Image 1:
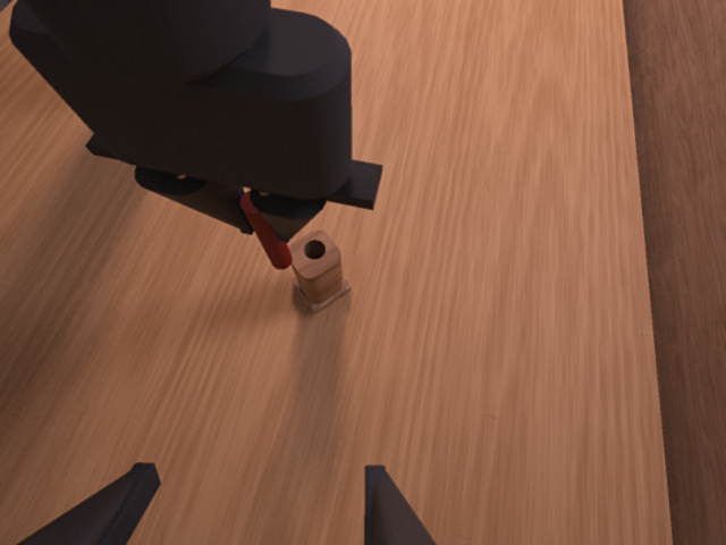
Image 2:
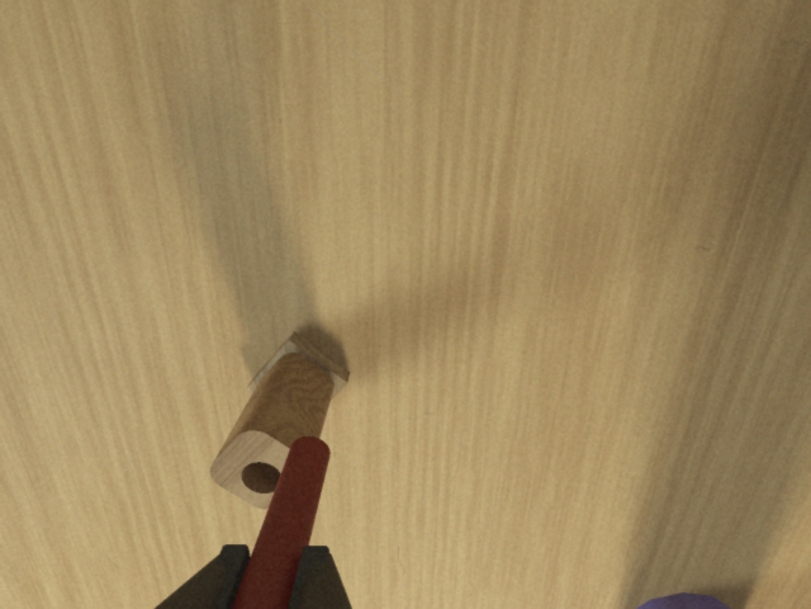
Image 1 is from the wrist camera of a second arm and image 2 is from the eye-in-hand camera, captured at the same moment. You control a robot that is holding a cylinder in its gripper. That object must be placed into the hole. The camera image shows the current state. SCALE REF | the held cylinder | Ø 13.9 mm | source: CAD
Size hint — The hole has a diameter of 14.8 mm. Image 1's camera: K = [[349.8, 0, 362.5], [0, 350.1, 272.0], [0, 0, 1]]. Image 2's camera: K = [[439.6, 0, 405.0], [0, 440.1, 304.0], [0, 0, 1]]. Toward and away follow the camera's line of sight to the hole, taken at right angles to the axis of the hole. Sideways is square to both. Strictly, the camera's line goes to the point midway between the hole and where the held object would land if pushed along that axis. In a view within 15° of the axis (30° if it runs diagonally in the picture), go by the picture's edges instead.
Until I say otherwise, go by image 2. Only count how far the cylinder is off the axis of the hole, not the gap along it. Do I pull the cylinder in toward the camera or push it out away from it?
Push it out away from the camera, 18.5 mm.
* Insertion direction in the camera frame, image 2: [0.01, -0.39, 0.92]
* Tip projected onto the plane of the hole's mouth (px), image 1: (282, 260)
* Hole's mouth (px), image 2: (261, 478)
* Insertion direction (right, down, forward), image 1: [-0.02, 0.39, 0.92]
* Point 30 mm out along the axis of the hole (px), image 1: (309, 226)
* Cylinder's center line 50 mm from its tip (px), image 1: (263, 219)
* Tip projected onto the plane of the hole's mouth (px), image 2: (310, 450)
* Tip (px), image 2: (310, 452)
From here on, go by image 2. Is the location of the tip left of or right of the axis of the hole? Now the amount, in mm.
Right, 12.9 mm
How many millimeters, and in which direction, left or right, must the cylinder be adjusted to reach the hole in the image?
12.9 mm, left
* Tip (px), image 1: (281, 260)
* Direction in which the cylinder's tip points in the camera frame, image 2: [0.01, -0.39, 0.92]
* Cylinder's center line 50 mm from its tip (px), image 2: (266, 597)
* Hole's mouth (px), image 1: (314, 249)
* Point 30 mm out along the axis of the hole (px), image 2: (230, 554)
